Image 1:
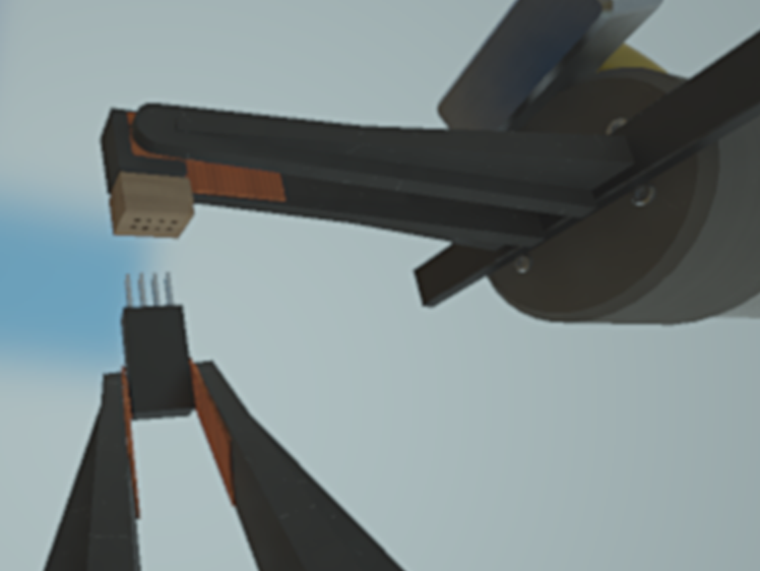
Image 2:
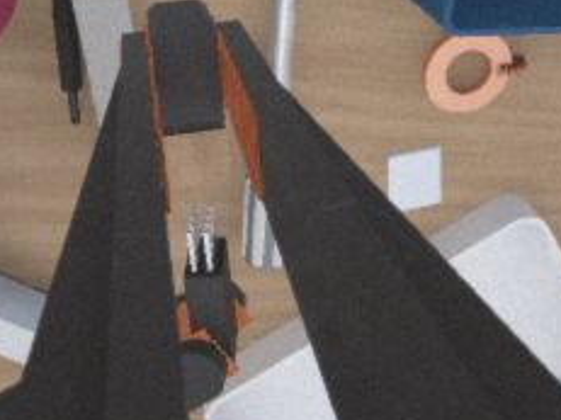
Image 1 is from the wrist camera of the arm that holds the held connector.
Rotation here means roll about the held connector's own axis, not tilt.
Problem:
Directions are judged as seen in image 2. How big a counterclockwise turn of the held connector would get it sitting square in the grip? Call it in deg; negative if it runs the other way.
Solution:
-8

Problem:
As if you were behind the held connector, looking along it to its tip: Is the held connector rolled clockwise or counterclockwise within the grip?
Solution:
Clockwise

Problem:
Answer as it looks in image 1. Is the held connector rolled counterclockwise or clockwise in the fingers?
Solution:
Clockwise

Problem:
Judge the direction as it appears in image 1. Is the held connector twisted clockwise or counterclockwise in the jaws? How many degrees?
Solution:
Clockwise, 8 degrees
